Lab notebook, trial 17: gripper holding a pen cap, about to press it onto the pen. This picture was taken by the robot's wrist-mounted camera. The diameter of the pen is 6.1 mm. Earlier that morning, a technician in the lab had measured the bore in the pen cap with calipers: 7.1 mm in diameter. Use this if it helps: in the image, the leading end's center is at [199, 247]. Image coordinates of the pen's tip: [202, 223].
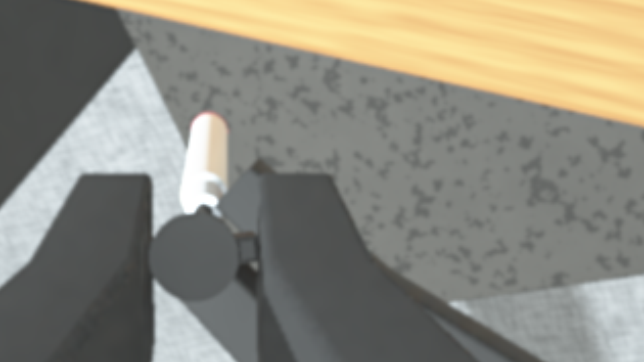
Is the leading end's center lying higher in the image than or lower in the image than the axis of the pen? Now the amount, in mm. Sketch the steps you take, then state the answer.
Leading end at [199, 247], pen at [202, 223]
Gap along the axis ≈ 26.7 mm
Pushed straight on, it lands at [202, 211]
Its miss has a component of 12.4 px up in the image
Scale that way ≈ 6.51 px/mm
Offset = 12.4 / 6.51 = 1.9 mm
So: Higher, 1.9 mm

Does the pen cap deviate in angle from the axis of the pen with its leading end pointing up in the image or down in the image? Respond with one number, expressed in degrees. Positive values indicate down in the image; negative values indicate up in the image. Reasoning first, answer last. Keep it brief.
Leading end at [199, 247]
30 mm back along its center line: [194, 255]
If it were straight, that would be at [194, 302]
The difference has a component of 46.1 px up in the image
At about 8.76 px/mm, that's 46.1 / 8.76 = 5.3 mm
Its rear end leans asin(5.3 / 30) = 10° that way, so its leading end points down in the image
So: 10

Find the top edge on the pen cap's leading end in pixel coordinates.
[199, 210]

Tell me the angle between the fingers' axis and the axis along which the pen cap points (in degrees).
17 deg

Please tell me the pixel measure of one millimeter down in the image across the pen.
6.5

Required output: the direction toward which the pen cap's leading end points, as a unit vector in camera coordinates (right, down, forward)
[0.01, -0.04, 1.00]

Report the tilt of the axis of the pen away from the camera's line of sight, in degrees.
11 deg

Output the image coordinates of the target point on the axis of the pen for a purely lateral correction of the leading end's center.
[199, 261]
